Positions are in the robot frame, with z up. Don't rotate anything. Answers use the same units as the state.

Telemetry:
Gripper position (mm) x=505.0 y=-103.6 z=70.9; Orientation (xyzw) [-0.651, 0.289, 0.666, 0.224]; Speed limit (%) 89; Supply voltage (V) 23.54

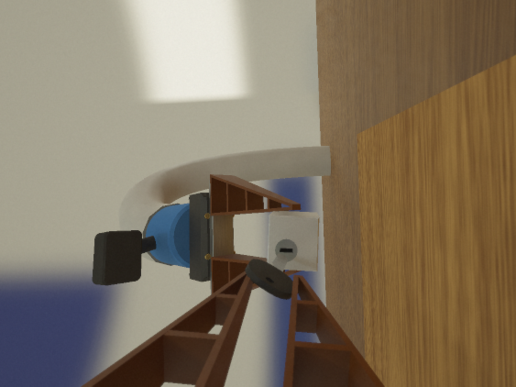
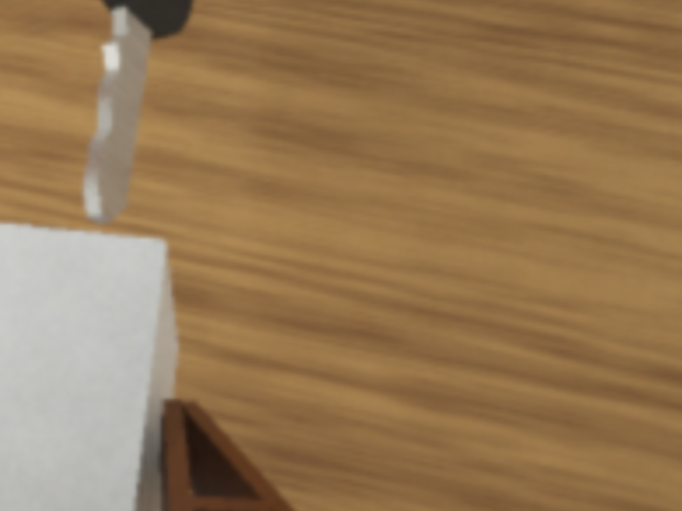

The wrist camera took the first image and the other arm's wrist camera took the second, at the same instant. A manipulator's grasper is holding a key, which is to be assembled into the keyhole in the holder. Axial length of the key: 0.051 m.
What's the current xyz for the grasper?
x=505.0 y=-103.6 z=70.9
